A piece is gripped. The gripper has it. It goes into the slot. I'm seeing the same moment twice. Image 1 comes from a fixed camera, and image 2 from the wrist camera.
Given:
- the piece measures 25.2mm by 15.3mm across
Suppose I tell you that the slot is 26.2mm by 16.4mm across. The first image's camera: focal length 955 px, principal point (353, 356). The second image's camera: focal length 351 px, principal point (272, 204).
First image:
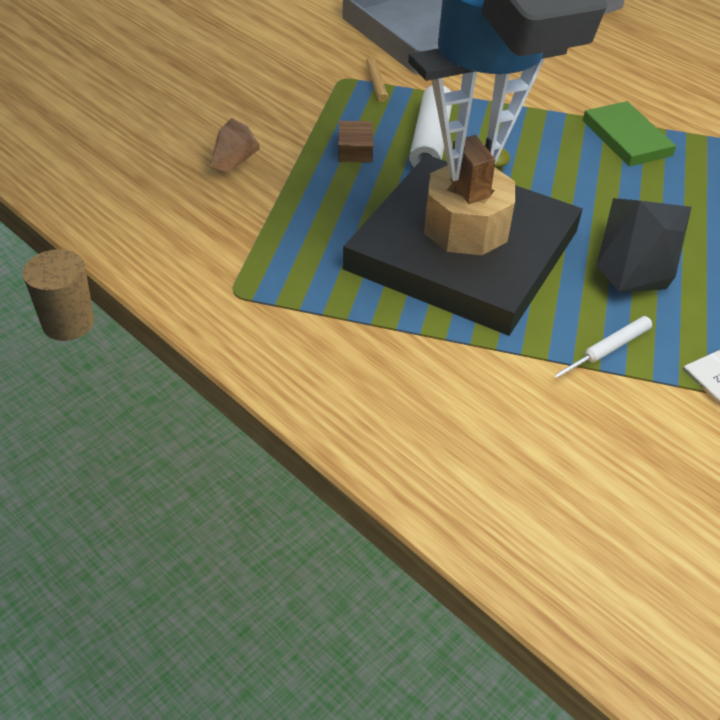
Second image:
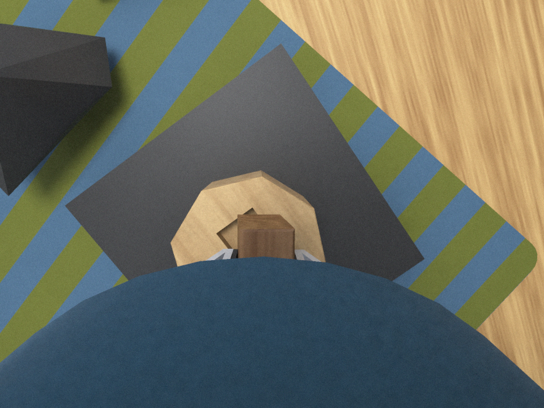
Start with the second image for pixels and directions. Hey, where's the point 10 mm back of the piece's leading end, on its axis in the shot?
(260, 255)
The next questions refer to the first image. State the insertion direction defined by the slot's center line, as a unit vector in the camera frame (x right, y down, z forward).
[-0.03, 0.68, 0.73]
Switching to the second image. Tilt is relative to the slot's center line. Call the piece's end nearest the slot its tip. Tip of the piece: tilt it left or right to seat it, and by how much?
Right by 4.2°
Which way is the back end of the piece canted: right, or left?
It's canted right.
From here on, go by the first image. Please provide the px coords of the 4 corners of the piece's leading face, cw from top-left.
(451, 180), (470, 174), (488, 197), (468, 204)
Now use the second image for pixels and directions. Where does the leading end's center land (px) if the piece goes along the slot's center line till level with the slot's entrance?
(258, 247)
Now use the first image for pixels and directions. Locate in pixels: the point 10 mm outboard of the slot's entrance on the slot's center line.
(472, 177)
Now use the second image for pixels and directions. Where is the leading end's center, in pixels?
(258, 248)
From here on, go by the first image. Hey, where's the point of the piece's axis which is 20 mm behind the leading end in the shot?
(472, 164)
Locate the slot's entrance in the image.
(470, 190)
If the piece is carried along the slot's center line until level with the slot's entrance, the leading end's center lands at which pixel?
(469, 191)
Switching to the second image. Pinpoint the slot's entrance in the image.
(255, 248)
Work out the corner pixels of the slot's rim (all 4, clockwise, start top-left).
(216, 233), (252, 207), (294, 263), (258, 288)
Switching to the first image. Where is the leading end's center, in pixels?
(469, 189)
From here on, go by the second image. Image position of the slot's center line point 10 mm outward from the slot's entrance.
(255, 257)
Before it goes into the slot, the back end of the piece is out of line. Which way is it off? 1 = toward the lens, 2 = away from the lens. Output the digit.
1
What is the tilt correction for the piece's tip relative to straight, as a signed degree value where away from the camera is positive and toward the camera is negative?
-3.8°
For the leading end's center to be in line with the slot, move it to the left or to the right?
left
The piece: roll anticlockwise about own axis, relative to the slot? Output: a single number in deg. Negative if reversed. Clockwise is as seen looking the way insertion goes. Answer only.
-36.7
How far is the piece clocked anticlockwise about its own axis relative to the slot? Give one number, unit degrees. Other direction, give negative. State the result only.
-36.7
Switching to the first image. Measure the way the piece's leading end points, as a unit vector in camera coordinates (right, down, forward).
[0.01, 0.62, 0.79]
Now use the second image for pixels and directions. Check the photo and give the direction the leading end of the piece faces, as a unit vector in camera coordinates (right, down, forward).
[-0.12, -0.10, 0.99]
